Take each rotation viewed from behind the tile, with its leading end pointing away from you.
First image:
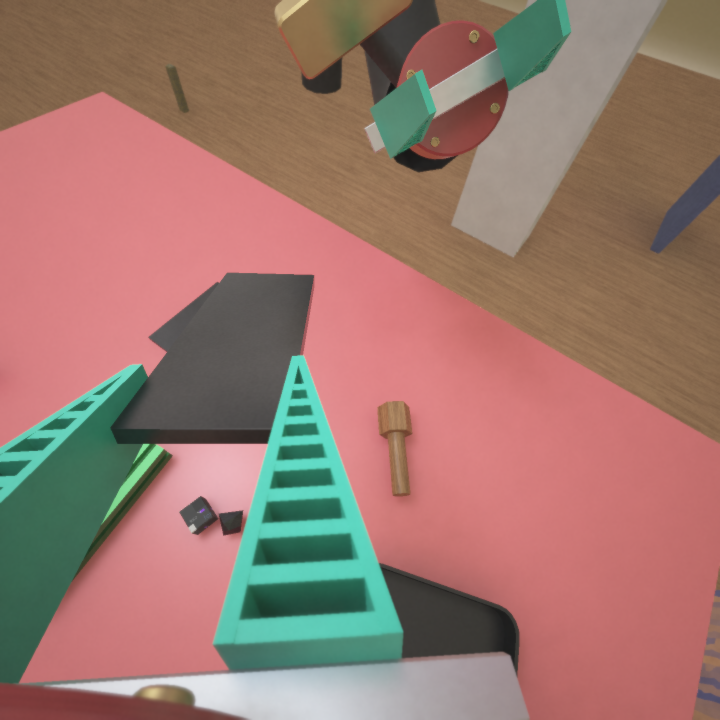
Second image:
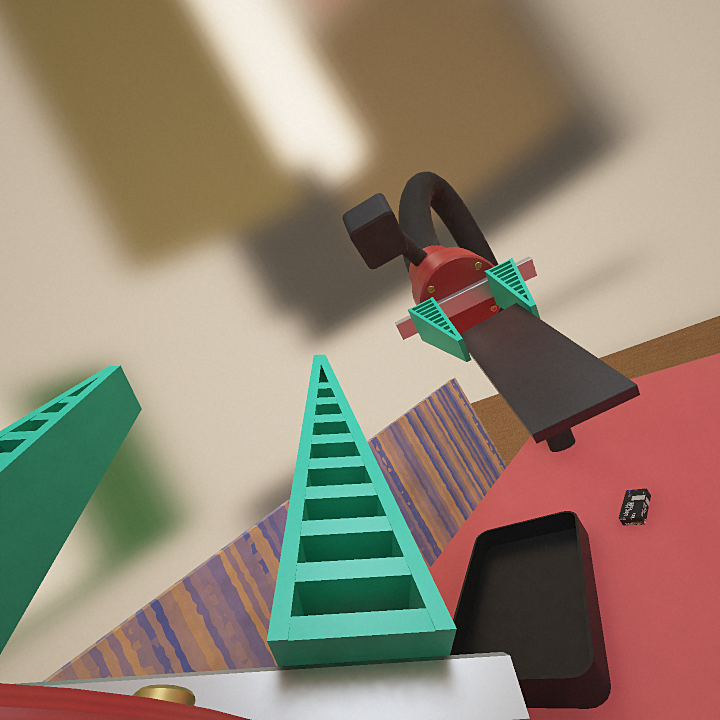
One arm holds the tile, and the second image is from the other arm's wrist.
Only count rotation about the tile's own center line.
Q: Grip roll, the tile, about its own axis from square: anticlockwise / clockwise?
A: Clockwise
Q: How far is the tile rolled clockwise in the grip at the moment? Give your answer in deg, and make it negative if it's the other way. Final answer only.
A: 4.6
